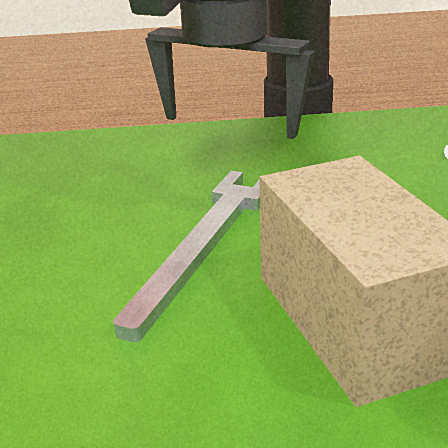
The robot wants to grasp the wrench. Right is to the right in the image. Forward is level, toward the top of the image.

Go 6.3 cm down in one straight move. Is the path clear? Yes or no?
Yes
